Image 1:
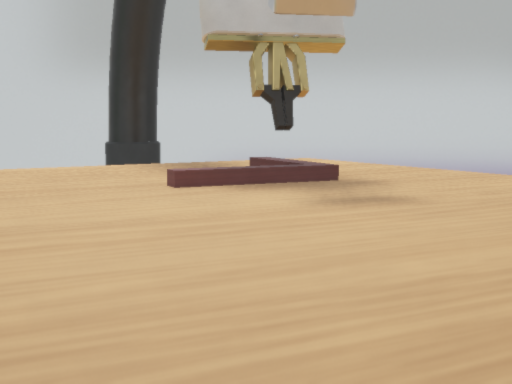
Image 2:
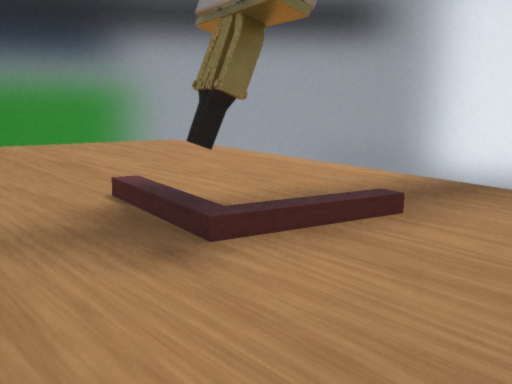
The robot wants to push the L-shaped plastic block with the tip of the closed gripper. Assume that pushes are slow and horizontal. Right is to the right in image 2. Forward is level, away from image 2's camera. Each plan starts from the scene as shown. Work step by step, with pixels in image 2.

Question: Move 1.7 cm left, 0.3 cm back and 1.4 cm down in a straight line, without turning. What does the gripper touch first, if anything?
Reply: Path of the gripper's tip: (198, 145) to (170, 168)
Height above the table: 4.8 cm to 3.4 cm
Nothing is in the way.
Answer: Nothing

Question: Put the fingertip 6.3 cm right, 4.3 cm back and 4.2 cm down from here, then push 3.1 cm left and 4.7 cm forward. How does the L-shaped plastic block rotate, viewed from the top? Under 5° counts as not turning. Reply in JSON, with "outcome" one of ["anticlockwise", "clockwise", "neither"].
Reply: Center of mass: (236, 205)
Path: (305, 230) to (249, 211)
Looking along the push, its line passes 0.1 cm right of the center of mass.
That leaves almost no lever to turn it.
Answer: {"outcome": "neither"}

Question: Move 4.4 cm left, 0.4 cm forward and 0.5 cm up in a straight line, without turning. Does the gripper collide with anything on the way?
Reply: Path of the gripper's tip: (198, 145) to (128, 134)
Height above the table: 4.8 cm to 5.3 cm
Nothing is in the way.
Answer: No.
